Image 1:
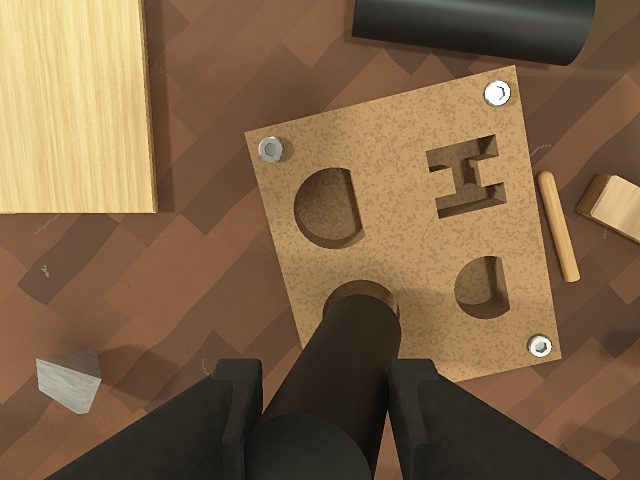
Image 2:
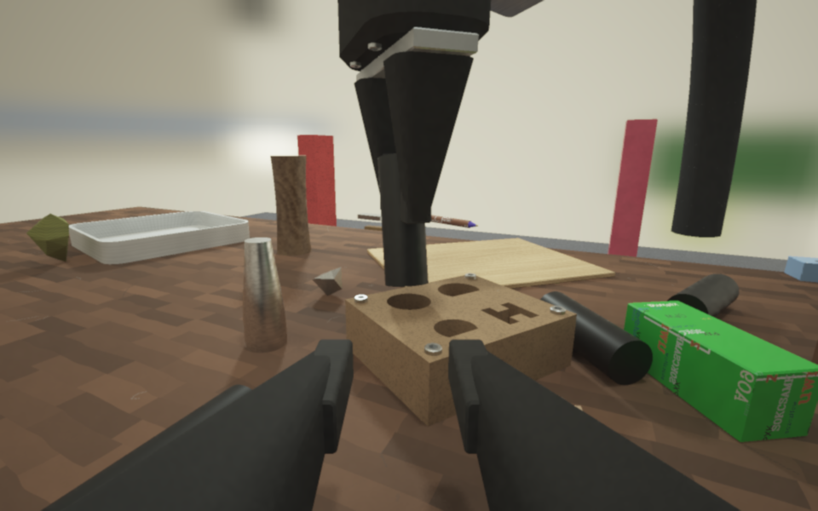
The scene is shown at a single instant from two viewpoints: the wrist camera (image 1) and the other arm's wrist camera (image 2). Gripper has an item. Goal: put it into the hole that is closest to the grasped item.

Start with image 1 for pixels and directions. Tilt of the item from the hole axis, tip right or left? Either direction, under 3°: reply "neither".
right
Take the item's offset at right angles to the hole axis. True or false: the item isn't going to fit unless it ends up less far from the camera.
True
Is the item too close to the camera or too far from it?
Too far
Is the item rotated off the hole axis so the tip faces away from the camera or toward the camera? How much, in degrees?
3° away
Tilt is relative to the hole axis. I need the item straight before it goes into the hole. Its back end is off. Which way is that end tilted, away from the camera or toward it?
Toward the camera.
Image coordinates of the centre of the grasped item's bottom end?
x=361, y=332
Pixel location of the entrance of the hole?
x=361, y=317
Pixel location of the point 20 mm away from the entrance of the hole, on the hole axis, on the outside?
x=366, y=347
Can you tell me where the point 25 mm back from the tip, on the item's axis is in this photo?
x=343, y=377
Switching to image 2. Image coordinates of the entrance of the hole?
x=408, y=301
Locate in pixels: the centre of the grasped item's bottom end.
x=406, y=283
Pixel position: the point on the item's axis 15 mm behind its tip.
x=404, y=250
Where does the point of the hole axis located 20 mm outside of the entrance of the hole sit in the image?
x=409, y=259
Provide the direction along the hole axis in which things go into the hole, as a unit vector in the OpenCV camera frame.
[0.00, 0.97, 0.25]
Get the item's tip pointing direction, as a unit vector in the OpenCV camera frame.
[0.06, 1.00, 0.05]
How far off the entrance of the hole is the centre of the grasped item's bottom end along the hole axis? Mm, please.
8 mm
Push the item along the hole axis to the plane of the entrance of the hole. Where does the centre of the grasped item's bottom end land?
x=406, y=301
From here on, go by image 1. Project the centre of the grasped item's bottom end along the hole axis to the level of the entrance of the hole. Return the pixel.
x=359, y=320
